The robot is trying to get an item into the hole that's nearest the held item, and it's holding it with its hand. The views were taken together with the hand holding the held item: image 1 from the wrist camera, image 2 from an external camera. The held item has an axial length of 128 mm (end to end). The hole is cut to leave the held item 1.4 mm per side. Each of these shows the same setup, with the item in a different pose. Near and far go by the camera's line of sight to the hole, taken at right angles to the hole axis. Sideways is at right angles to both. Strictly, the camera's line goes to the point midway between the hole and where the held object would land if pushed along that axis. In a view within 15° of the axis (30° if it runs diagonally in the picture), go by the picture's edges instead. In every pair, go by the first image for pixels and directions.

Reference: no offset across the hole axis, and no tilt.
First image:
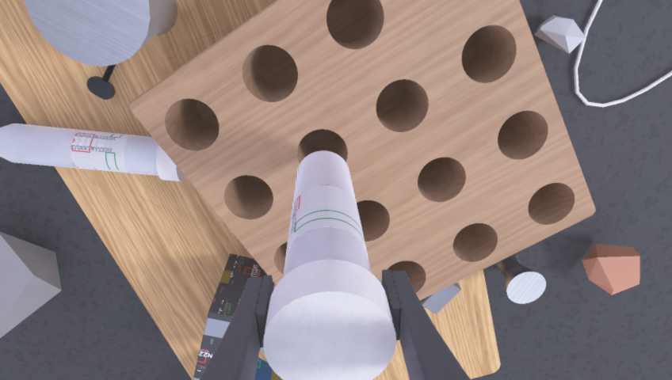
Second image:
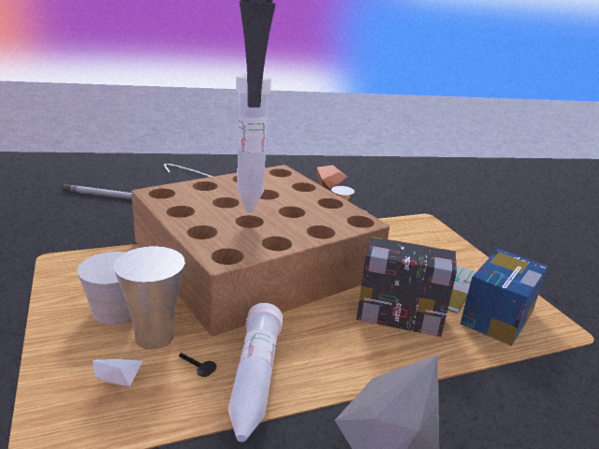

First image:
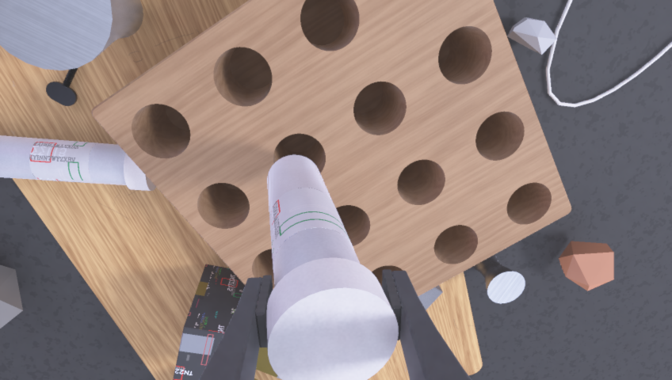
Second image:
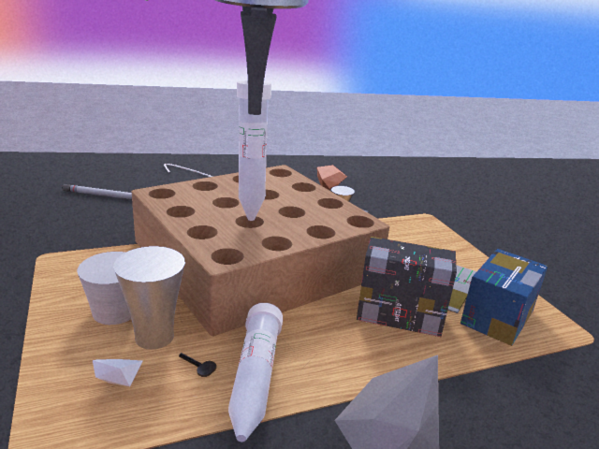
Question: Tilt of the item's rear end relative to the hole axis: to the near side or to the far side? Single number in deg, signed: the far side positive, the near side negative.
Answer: -1
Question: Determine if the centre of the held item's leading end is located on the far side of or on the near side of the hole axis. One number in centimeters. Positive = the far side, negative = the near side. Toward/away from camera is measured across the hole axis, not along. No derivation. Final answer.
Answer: 0.17
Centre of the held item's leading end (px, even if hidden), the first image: [290, 165]
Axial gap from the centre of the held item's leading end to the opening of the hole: 0.48 cm

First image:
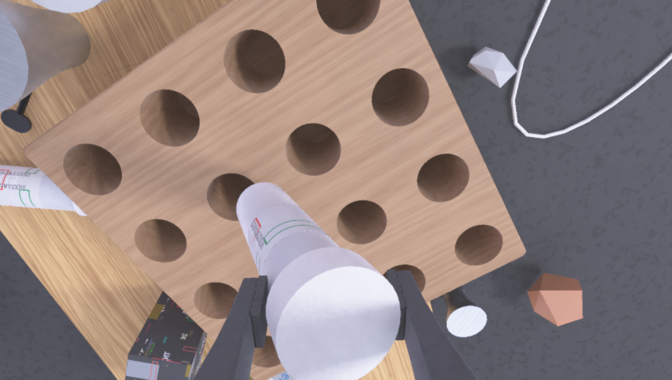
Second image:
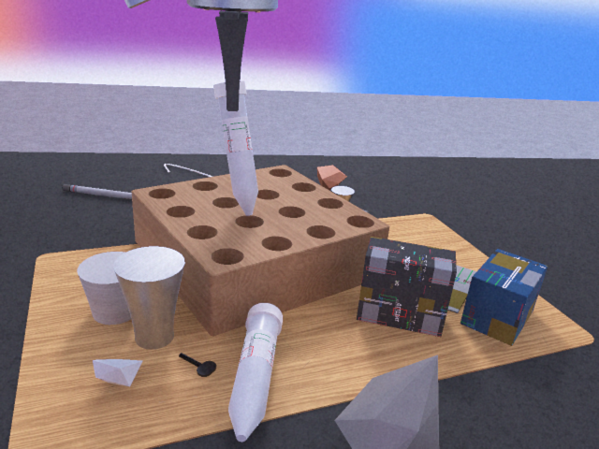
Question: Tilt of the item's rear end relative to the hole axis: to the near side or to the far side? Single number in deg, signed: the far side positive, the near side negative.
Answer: -17
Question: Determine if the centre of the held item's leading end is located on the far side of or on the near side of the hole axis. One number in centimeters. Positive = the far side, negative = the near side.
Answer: -0.56
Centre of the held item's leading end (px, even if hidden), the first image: [256, 197]
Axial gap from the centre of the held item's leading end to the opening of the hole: 0.12 cm

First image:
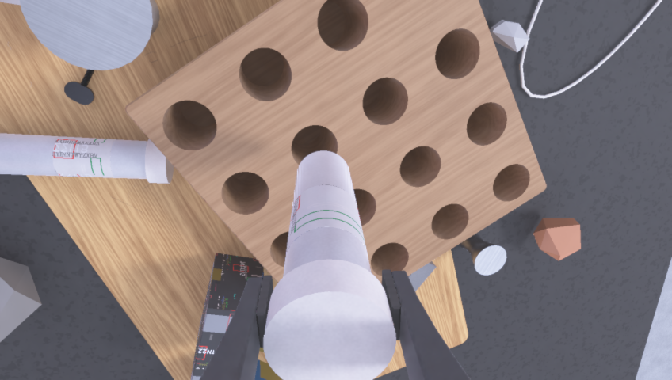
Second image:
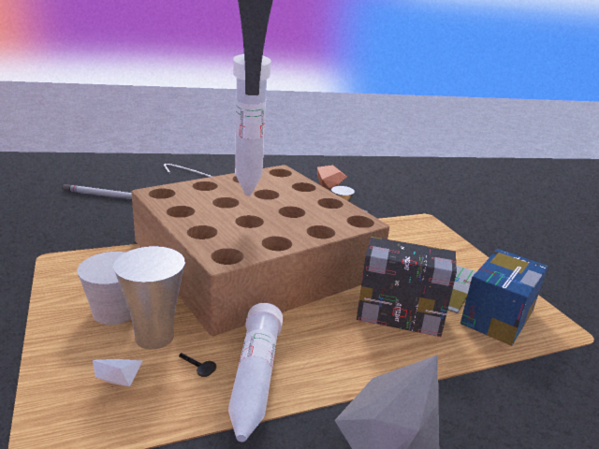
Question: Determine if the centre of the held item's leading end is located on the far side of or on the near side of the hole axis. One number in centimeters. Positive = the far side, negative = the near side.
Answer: -0.19
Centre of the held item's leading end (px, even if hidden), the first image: [322, 160]
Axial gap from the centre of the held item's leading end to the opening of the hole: 2.91 cm
